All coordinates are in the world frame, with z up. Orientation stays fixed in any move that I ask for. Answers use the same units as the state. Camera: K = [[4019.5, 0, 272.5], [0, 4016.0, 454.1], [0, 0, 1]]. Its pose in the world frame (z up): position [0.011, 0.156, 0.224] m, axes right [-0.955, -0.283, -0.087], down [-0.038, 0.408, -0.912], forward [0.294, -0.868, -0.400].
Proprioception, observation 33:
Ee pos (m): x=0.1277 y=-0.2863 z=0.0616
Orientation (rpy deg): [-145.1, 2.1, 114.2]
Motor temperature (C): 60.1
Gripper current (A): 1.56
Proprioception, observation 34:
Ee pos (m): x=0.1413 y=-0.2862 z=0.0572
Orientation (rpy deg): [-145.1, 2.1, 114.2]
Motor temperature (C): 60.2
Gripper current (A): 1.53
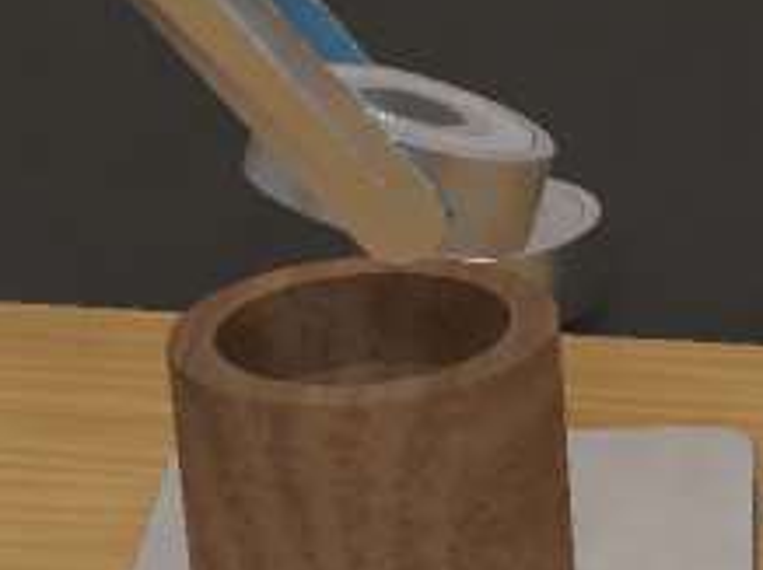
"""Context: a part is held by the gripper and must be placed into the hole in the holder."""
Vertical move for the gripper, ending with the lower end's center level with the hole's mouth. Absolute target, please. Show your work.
Now at x=0.1413 y=-0.2862 z=0.0572
Move by x=0.0000 y=0.0000 z=-0.0158
x: 0.1413 + 0.0000 = 0.1413
y: -0.2862 + 0.0000 = -0.2862
z: 0.0572 - 0.0158 = 0.0414
Final answer: x=0.1413 y=-0.2862 z=0.0414
